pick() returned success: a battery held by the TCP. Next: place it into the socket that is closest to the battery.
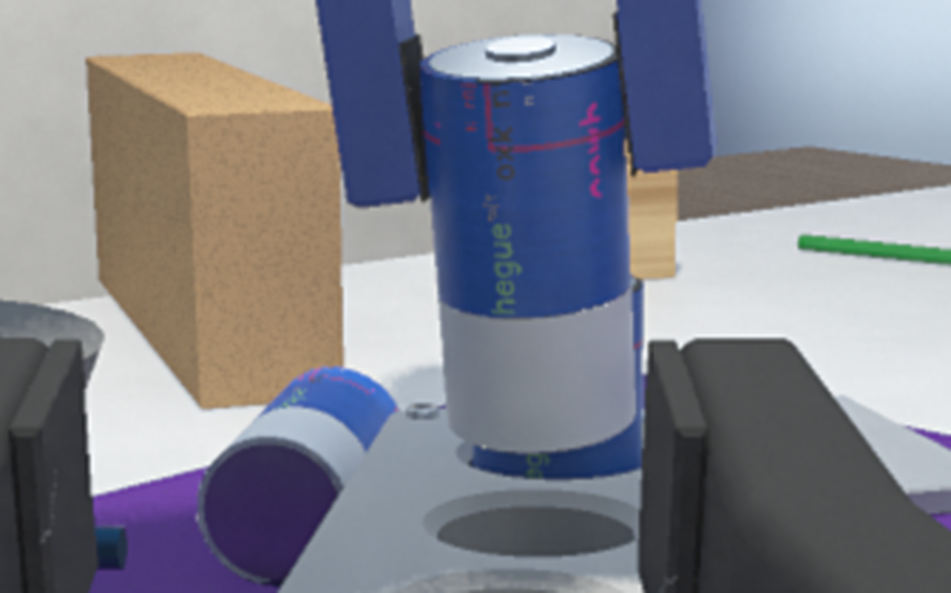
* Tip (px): (541, 416)
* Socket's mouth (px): (535, 521)
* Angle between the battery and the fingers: 9 degrees
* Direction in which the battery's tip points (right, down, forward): [0.08, 0.91, 0.42]
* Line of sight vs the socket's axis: 73 degrees
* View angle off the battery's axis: 68 degrees
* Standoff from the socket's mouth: 13.6 mm
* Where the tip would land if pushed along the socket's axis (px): (540, 511)
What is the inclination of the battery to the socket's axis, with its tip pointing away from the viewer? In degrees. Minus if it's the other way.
8
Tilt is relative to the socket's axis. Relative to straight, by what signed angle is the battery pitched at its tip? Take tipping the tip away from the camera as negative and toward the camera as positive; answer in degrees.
-8°
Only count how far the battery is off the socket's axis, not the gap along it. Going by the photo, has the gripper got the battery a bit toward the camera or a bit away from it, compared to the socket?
A bit away from the camera, 4.8 mm.
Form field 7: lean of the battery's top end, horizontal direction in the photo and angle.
Left, 3°
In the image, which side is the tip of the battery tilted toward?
Right
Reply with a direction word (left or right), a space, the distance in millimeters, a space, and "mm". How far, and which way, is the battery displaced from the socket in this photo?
right 0.7 mm
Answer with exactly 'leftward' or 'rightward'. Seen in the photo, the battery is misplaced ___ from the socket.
rightward
